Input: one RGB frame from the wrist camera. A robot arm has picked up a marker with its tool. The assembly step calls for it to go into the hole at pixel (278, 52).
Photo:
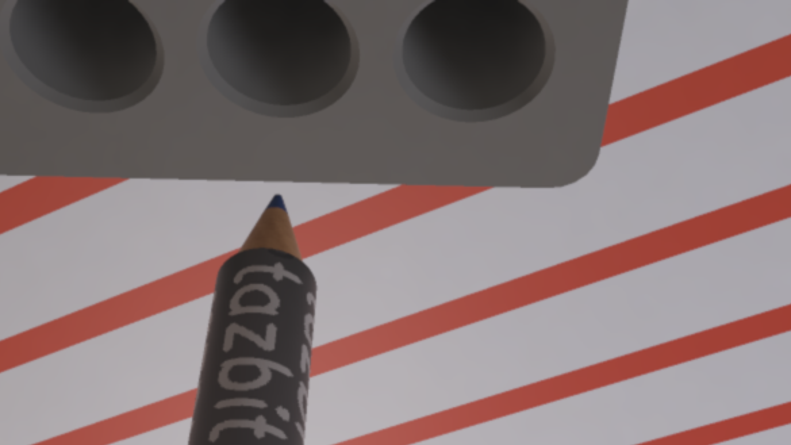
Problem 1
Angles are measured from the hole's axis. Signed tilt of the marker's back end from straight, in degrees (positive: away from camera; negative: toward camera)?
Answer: -5°
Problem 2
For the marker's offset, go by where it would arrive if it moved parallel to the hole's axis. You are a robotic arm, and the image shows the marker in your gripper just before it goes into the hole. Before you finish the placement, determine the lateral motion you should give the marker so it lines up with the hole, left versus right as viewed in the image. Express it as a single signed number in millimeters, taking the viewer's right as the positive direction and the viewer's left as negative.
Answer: -2.0 mm
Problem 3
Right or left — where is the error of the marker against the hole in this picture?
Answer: Right
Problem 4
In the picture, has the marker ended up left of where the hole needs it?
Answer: No
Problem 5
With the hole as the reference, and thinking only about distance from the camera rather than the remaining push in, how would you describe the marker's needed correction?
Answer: Closer to the camera
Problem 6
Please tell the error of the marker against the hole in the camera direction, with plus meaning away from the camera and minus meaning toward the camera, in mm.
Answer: +10.4 mm
